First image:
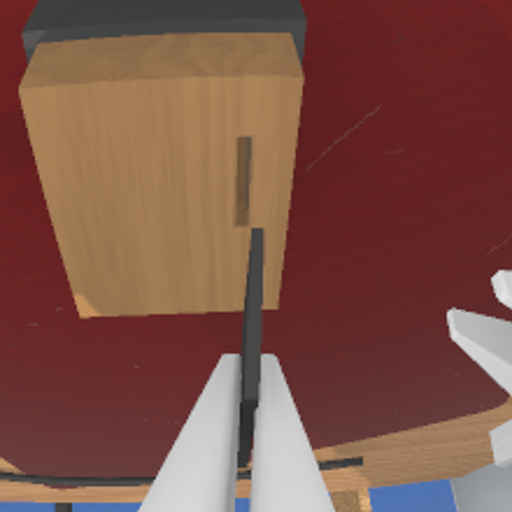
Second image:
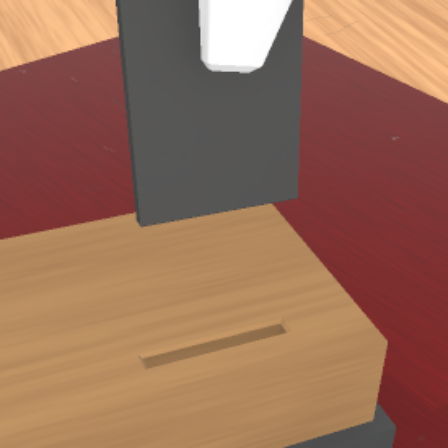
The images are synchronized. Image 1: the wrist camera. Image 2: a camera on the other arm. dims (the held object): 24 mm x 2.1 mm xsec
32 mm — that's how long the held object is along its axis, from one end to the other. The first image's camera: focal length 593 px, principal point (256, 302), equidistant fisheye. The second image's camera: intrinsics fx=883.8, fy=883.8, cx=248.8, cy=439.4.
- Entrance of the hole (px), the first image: (243, 186)
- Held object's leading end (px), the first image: (252, 275)
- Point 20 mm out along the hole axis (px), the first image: (250, 257)
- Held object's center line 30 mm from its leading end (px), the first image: (246, 425)
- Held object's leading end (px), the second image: (218, 210)
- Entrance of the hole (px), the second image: (216, 342)
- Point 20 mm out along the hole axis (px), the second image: (217, 237)
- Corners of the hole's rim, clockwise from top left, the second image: (142, 355), (280, 320), (287, 330), (147, 366)
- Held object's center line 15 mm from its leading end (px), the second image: (215, 105)
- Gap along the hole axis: 25 mm
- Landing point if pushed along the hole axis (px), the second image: (217, 342)
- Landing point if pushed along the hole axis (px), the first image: (243, 185)
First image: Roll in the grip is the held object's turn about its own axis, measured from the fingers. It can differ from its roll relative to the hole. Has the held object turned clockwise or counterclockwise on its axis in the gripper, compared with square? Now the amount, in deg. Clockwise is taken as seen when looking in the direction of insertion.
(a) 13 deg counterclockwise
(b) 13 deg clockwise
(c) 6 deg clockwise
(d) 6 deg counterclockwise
c
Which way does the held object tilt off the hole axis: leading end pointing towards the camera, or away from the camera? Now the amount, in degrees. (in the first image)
Away, 1 deg
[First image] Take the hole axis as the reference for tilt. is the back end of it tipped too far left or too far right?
left
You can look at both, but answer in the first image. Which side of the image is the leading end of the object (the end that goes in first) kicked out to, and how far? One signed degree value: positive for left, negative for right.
-7°
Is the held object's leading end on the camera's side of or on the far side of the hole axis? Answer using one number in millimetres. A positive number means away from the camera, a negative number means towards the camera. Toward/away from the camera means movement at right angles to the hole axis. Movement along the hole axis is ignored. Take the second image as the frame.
0
